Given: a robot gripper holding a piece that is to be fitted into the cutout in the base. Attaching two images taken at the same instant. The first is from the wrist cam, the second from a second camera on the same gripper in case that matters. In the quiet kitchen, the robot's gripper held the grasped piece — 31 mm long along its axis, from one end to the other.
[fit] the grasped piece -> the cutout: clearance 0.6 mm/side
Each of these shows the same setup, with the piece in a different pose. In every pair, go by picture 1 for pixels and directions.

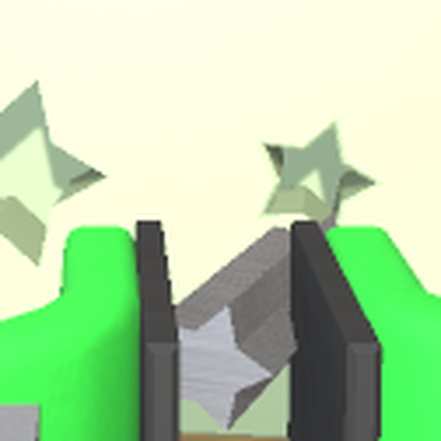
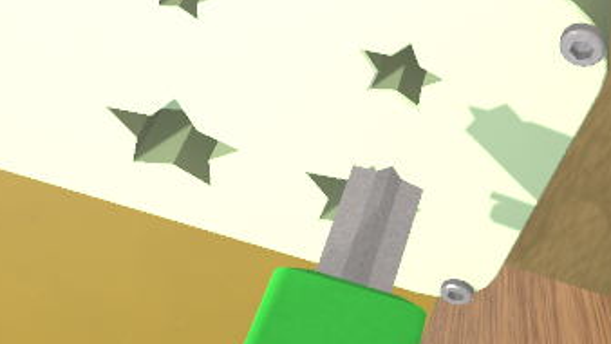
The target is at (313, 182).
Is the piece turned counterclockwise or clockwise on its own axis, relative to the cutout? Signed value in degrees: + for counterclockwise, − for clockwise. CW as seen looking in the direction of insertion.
0
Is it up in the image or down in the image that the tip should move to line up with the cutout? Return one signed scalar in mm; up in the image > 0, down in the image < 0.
2.4
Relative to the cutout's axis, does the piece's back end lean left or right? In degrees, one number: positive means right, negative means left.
-13
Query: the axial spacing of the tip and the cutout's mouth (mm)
19.8

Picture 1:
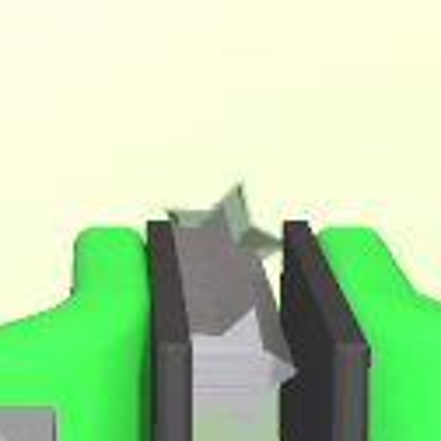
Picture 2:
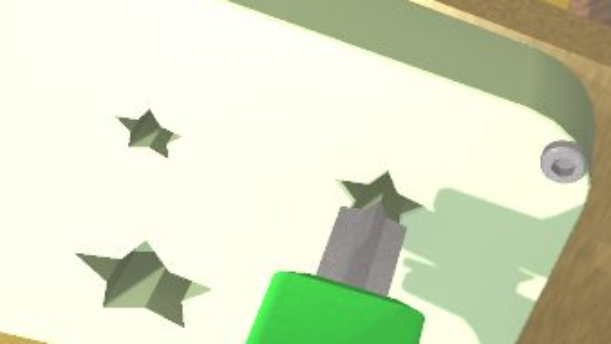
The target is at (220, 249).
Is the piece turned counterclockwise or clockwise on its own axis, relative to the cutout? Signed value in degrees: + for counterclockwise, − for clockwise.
-2
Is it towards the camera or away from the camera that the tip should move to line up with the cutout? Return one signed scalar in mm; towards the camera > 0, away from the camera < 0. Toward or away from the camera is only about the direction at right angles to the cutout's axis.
-0.4
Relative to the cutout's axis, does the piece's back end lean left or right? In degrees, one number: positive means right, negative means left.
0
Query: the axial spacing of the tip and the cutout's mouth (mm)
2.6

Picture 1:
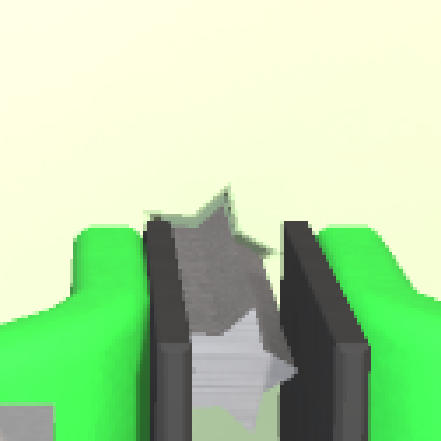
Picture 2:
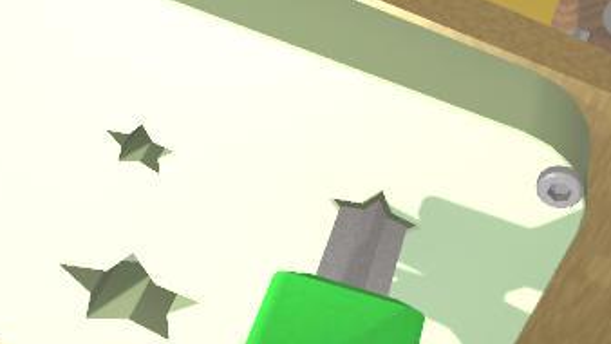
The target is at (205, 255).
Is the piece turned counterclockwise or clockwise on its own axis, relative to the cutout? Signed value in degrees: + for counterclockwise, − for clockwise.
0
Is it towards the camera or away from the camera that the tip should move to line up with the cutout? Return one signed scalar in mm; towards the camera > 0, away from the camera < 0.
0.0
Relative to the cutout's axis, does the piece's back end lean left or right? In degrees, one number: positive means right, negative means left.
0
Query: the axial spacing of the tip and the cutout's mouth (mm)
0.1

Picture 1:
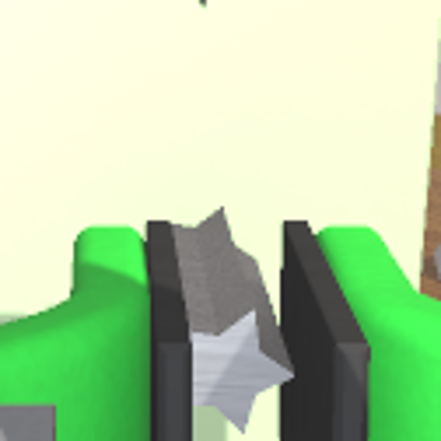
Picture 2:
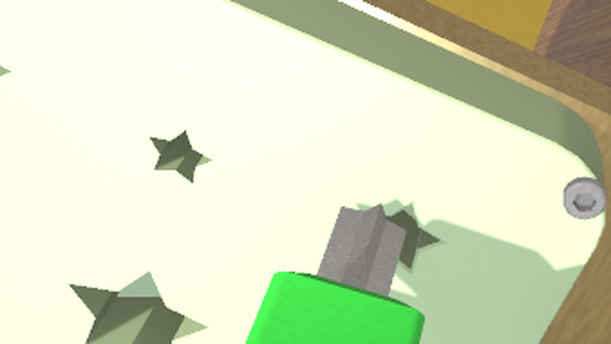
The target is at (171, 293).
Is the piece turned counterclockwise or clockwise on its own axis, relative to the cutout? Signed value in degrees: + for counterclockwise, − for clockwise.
-1
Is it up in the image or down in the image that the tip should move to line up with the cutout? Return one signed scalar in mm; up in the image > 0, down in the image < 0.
-3.9
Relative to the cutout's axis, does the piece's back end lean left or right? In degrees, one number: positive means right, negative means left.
-11
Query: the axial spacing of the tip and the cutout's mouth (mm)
2.3

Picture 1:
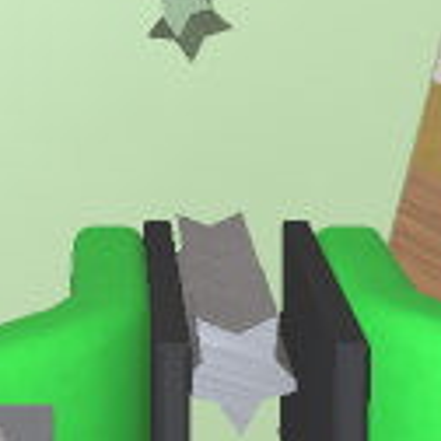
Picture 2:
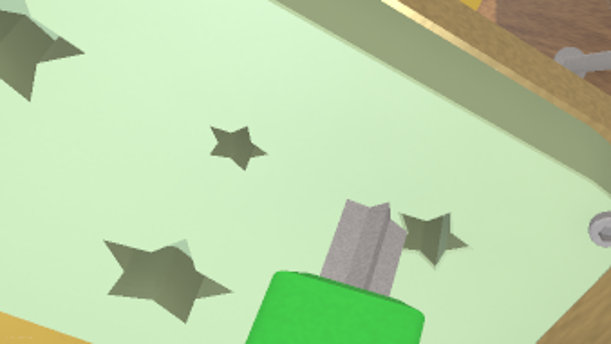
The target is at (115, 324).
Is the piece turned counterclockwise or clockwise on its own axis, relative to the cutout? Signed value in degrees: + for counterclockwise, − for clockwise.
-3
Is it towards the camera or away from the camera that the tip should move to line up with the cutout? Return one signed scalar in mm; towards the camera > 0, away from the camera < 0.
-6.8
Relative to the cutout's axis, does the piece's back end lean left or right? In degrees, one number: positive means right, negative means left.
-2
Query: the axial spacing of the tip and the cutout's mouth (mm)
8.4
